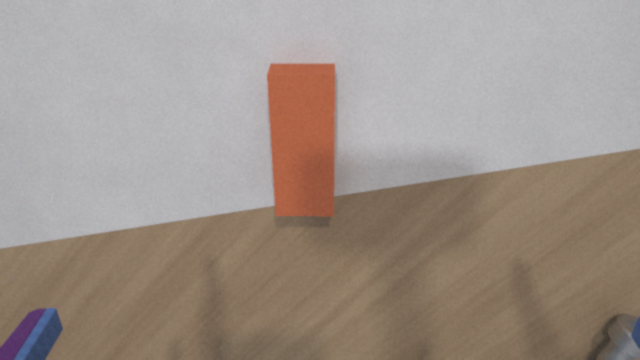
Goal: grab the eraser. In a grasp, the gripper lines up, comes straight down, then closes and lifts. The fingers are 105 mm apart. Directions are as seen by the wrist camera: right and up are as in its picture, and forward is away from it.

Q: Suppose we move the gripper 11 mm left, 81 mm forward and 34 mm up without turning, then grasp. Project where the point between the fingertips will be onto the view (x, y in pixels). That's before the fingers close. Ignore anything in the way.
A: (299, 156)

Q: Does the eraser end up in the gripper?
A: No

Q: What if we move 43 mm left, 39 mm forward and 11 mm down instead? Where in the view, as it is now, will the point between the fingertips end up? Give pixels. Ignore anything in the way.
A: (169, 323)

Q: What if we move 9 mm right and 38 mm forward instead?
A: (373, 281)
